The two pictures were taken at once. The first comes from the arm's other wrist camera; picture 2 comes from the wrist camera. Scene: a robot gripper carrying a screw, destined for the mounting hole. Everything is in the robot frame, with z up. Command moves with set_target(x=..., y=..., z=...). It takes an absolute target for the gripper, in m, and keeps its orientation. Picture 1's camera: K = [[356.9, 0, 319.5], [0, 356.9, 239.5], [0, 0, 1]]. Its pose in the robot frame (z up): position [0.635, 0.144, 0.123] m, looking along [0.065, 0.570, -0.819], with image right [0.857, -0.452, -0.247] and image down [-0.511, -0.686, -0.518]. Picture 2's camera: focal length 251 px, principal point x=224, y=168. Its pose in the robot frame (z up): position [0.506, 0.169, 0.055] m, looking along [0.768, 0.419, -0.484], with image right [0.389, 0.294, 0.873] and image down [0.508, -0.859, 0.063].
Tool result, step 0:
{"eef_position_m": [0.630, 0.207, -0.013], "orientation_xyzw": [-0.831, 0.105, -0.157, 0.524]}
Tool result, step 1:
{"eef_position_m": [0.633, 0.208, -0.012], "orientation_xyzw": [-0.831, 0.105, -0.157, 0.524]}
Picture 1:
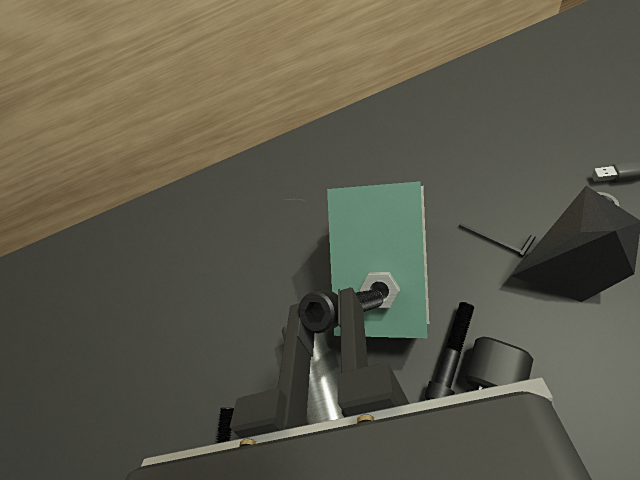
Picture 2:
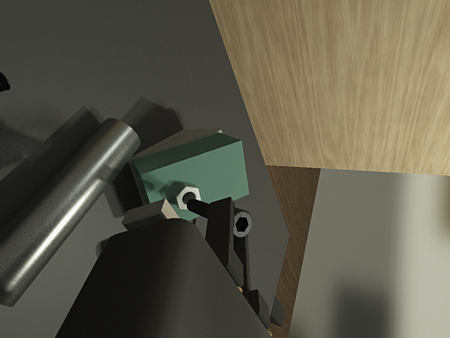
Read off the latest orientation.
[-0.831, 0.105, -0.157, 0.524]
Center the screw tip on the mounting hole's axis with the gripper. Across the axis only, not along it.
set_target(x=0.635, y=0.209, z=-0.011)
